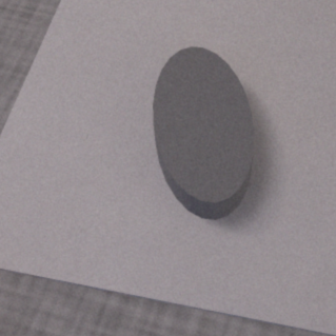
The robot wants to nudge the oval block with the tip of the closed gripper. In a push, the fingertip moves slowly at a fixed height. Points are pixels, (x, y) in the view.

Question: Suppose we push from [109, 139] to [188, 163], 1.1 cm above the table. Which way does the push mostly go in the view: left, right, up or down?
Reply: right

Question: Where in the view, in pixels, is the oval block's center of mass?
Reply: [202, 128]

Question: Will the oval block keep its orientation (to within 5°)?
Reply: No
